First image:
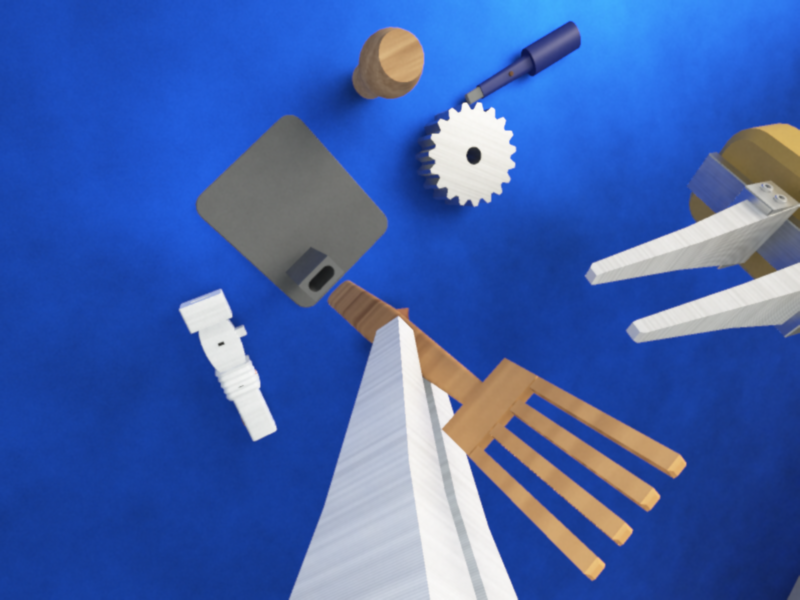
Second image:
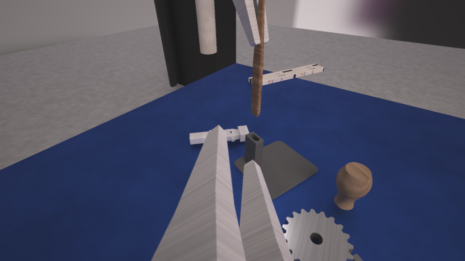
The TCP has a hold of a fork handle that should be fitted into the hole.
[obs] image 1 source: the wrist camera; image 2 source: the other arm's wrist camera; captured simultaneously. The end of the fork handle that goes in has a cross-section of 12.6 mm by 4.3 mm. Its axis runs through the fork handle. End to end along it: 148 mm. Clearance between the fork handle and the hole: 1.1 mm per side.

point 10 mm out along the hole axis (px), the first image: [326, 282]
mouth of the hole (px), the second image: [254, 137]
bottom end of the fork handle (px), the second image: [255, 115]
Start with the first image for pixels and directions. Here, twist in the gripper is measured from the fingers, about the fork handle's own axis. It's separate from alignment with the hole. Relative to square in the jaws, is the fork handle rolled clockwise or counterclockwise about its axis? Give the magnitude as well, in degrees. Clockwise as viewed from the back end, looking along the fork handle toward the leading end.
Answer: 0 deg
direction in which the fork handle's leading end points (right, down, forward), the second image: [0.01, 0.81, 0.58]
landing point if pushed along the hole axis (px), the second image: [253, 137]
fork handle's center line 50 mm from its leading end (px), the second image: [257, 69]
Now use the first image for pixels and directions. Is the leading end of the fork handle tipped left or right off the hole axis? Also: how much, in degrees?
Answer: 0 deg
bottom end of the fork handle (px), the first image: [337, 291]
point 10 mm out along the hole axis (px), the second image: [254, 130]
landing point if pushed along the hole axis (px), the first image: [322, 279]
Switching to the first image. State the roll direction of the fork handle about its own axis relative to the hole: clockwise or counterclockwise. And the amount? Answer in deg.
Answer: 0 deg
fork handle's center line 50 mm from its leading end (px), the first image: [377, 320]
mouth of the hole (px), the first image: [321, 278]
